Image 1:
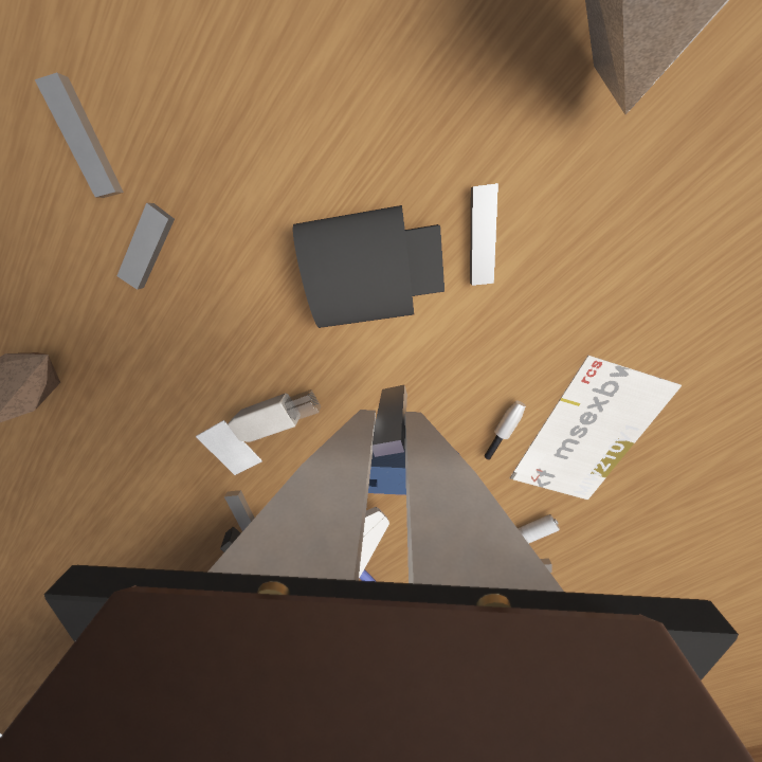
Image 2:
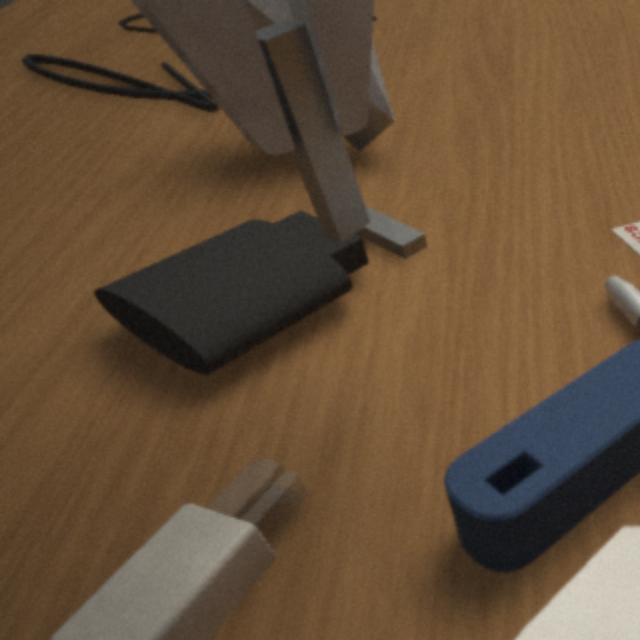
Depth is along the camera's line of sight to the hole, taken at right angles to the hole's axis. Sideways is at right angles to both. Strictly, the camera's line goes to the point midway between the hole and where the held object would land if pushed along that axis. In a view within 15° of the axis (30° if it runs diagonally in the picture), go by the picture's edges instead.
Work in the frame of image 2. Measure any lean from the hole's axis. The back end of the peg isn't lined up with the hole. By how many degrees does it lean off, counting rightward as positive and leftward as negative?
-3°
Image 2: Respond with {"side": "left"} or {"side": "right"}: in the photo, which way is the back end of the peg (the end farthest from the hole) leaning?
{"side": "left"}
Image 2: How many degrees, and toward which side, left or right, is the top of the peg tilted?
3 degrees, left
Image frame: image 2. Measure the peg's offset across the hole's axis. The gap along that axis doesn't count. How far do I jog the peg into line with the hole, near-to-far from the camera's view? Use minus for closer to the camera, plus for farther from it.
-66.4 mm
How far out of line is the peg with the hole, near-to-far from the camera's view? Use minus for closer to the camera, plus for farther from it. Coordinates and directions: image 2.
+66.4 mm
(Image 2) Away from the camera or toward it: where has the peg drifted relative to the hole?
Away from it
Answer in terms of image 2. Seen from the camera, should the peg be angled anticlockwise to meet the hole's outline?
No
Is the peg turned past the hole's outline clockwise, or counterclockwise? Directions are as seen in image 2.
counterclockwise
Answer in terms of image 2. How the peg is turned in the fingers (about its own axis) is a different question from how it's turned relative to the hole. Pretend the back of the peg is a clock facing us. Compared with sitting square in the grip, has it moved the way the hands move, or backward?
It has moved backward, 17°.
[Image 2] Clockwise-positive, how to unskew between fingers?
+17°
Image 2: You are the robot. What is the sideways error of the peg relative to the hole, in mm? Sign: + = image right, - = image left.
-21.2 mm
